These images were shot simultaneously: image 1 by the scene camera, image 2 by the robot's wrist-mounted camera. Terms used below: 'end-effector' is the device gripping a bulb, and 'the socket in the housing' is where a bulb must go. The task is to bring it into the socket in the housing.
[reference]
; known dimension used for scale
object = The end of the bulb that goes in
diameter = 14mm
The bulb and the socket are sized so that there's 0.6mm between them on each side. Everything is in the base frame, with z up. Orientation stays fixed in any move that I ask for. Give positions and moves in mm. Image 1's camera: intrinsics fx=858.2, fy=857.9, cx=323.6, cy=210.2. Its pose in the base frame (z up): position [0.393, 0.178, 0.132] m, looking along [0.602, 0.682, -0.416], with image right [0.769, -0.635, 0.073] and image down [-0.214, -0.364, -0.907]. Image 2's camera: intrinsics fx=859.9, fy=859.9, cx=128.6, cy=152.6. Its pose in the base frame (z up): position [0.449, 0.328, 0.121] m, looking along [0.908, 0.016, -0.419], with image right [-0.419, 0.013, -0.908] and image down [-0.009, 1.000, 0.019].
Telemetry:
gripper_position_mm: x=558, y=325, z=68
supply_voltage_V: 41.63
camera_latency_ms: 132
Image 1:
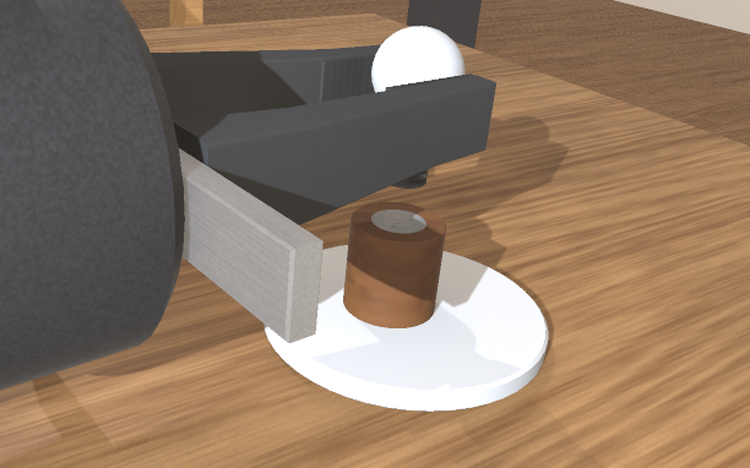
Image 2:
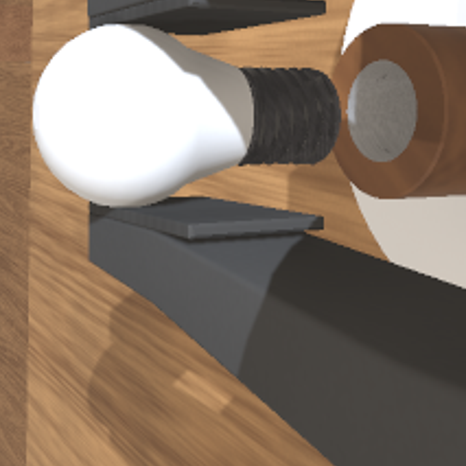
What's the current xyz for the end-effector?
x=558, y=325, z=68
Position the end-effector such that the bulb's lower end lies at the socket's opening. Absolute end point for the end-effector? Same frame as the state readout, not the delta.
x=558, y=324, z=56
